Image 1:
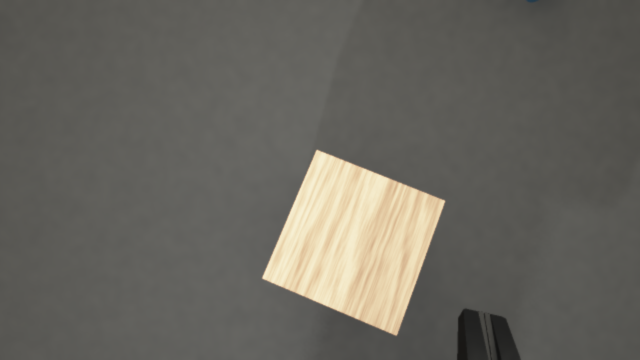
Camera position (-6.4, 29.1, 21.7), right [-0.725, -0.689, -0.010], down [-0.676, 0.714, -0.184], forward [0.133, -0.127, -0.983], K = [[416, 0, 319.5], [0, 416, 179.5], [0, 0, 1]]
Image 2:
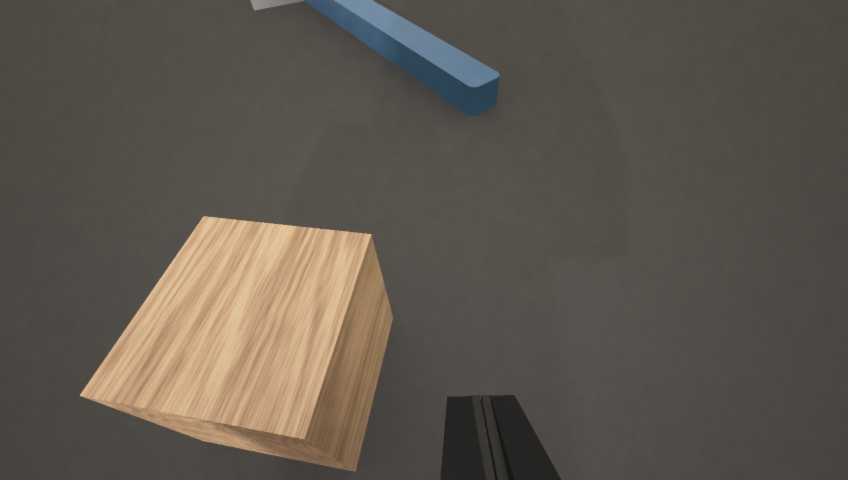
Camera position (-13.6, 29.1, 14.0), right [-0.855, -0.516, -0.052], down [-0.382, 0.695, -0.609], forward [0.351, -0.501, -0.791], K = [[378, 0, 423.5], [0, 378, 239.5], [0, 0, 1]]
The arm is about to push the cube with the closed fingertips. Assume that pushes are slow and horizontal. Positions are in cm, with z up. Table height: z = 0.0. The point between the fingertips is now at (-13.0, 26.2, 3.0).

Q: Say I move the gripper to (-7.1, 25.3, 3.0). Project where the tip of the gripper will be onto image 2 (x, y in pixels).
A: (335, 287)

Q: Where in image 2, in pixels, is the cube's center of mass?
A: (280, 345)

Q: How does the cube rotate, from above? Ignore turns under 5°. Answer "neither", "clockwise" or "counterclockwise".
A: counterclockwise

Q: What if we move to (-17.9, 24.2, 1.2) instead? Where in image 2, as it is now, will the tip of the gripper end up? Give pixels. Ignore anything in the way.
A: (659, 447)

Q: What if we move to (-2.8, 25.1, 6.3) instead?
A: (206, 170)
